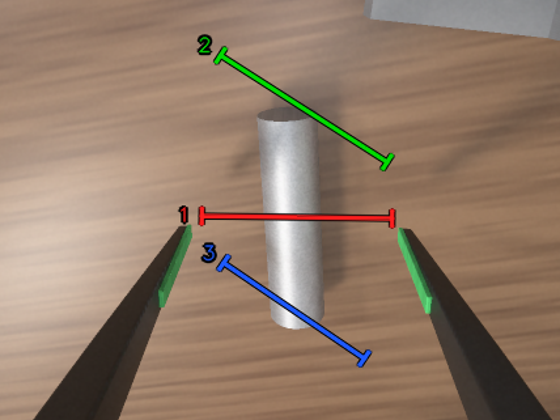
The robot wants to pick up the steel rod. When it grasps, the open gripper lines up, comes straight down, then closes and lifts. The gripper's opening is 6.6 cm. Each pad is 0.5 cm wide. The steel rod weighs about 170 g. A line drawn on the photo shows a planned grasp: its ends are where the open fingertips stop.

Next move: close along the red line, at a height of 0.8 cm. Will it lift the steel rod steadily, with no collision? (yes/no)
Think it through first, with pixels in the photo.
Open fingertips: (201, 215) and (392, 218)
Way in: clear.
The fingers overlap it by 1.2 cm from their tips.
Width at the pads: 1.9 cm
Once gripped, the pads press on it head-on.
Weight: about 170 g
Center of mass: (292, 218), 0.1 cm horizontally from the middle of where it's gripped
The pads can hold that.
Answer: yes
